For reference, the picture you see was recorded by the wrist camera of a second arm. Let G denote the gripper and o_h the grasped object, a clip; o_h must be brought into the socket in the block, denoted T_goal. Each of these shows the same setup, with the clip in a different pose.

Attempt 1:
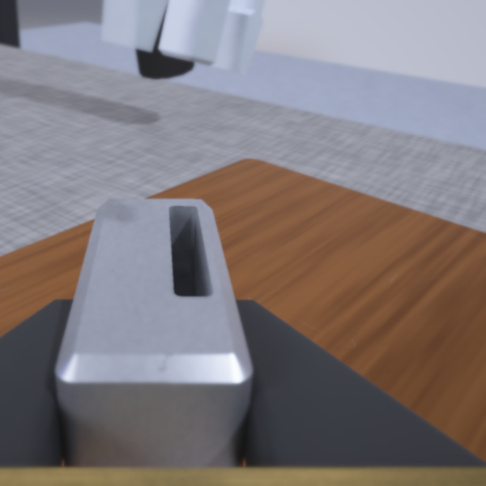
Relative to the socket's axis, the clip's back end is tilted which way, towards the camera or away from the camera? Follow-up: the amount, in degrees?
away, 7°

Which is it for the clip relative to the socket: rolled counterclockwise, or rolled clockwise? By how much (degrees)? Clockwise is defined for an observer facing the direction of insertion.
clockwise, 30°

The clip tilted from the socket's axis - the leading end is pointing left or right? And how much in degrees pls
left, 12°

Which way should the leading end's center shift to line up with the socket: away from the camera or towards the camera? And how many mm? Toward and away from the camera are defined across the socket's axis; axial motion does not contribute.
away, 15.8 mm

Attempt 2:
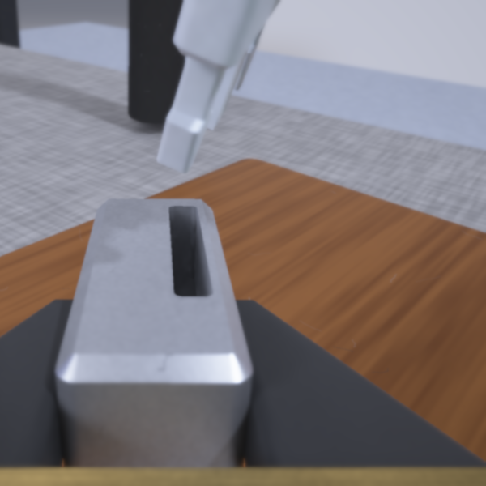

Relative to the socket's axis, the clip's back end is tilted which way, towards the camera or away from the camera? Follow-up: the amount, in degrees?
towards, 19°

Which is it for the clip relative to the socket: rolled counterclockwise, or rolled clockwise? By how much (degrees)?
clockwise, 19°

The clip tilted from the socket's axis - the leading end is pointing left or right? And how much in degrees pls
left, 15°

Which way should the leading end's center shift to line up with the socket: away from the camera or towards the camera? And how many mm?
away, 1.5 mm

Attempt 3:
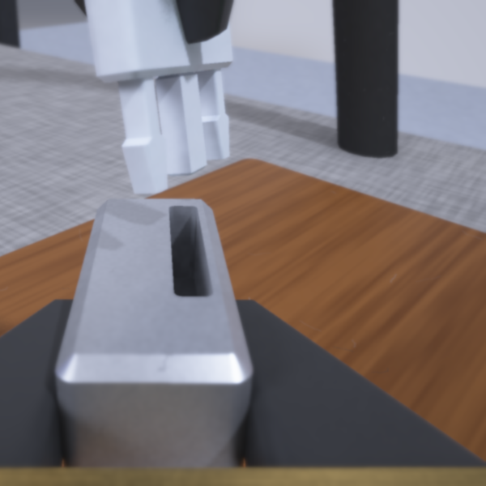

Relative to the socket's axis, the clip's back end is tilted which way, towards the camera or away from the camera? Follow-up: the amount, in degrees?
away, 8°

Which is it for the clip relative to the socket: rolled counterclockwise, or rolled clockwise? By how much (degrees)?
clockwise, 26°

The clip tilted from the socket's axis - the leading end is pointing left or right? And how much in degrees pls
right, 8°

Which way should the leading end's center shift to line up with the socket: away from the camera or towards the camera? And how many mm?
towards, 5.3 mm

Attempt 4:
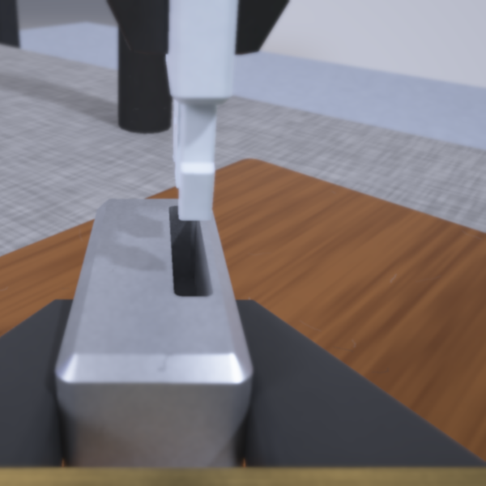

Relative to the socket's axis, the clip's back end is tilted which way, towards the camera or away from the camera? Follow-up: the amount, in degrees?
0°

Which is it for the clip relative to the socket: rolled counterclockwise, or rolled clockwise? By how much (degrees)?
0°

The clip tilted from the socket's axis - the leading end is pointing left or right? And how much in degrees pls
0°

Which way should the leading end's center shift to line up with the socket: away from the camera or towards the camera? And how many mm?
0.0 mm

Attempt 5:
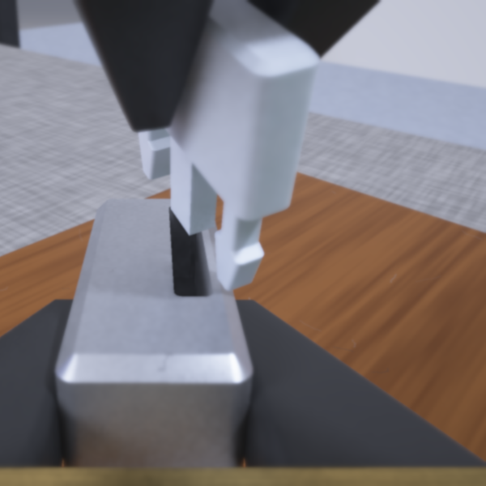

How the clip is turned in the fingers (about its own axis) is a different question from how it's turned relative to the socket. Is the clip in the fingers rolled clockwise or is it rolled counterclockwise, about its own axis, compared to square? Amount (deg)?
counterclockwise, 1°

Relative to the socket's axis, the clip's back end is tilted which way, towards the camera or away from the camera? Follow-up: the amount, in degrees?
towards, 21°

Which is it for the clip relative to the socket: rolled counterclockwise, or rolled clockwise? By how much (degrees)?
counterclockwise, 24°

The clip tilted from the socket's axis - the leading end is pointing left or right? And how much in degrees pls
0°

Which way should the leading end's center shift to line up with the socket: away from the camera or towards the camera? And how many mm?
away, 2.8 mm

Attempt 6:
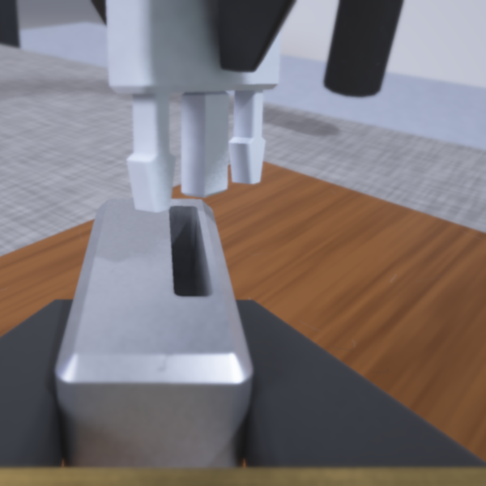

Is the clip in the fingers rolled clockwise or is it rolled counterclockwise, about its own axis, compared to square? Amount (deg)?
clockwise, 13°

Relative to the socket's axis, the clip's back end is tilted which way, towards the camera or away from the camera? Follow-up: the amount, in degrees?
away, 9°

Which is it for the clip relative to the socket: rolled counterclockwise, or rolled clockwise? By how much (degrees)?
clockwise, 38°

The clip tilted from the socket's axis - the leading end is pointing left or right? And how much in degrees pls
right, 2°

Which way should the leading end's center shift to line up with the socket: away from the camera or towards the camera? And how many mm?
towards, 0.5 mm

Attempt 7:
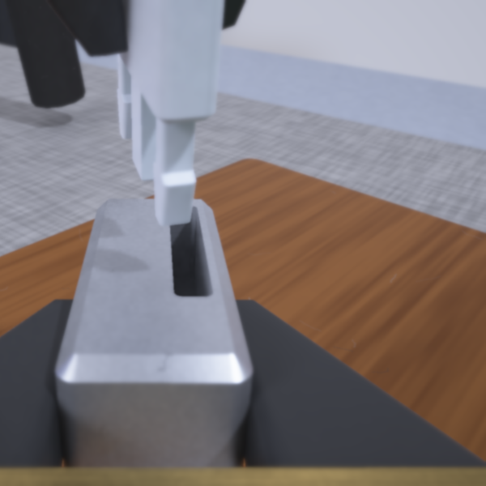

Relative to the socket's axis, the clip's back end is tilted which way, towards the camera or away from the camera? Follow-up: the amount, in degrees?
towards, 11°

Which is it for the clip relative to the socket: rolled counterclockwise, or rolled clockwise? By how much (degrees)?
counterclockwise, 14°

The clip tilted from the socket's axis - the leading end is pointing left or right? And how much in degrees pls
left, 1°

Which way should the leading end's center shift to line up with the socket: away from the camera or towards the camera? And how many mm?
away, 0.8 mm

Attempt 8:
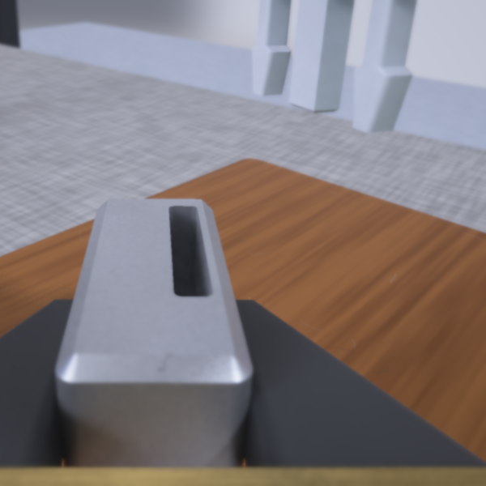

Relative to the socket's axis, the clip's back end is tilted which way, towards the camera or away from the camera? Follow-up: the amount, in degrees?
0°

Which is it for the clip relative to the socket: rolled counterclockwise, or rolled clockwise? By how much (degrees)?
counterclockwise, 20°

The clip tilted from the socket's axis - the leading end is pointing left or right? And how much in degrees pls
0°

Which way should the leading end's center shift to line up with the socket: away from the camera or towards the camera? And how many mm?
towards, 3.1 mm
